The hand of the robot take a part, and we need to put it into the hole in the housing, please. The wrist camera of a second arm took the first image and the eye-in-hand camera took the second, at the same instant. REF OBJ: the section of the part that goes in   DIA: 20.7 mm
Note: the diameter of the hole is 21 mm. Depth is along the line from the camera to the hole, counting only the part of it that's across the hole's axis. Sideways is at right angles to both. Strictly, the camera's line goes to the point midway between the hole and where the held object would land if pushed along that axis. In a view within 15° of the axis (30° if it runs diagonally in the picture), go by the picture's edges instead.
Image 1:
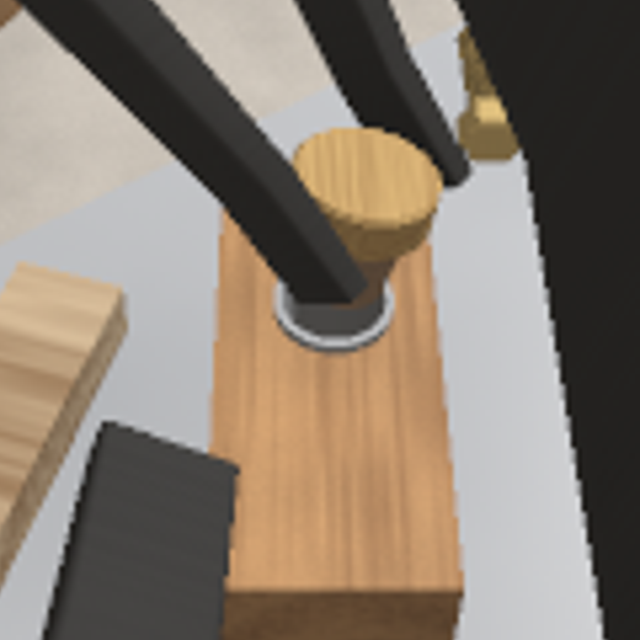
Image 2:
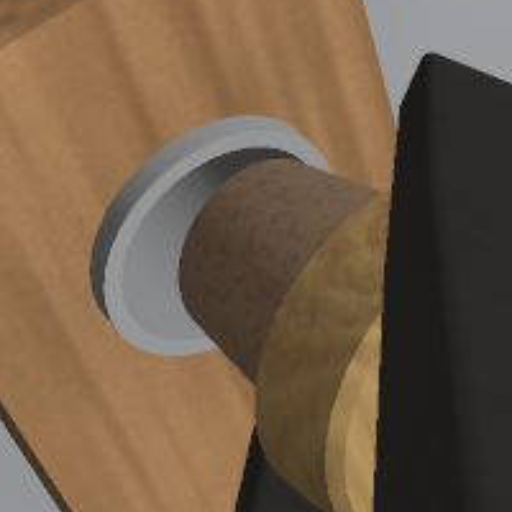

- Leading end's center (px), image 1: (342, 278)
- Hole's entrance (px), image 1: (333, 297)
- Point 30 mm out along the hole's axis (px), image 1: (339, 195)
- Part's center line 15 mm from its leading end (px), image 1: (355, 222)
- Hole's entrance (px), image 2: (224, 246)
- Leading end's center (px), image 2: (258, 248)
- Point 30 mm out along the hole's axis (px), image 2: (421, 453)
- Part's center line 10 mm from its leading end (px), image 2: (329, 295)
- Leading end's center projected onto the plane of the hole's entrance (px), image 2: (234, 223)
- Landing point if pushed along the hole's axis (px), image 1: (341, 290)
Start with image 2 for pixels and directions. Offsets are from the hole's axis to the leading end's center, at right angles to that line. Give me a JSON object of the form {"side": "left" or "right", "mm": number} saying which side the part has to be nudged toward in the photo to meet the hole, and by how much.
{"side": "left", "mm": 2.0}
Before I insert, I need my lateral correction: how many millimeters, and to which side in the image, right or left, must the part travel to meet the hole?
2.0 mm, left
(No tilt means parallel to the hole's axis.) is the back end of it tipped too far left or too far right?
right
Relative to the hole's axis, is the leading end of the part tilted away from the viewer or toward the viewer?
Away
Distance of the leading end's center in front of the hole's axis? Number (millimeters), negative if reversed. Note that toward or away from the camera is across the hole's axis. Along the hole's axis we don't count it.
1.3
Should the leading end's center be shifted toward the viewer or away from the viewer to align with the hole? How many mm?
1.3 mm away
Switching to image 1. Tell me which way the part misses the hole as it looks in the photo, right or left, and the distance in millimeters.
Right, 1.5 millimeters
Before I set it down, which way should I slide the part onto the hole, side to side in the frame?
Left
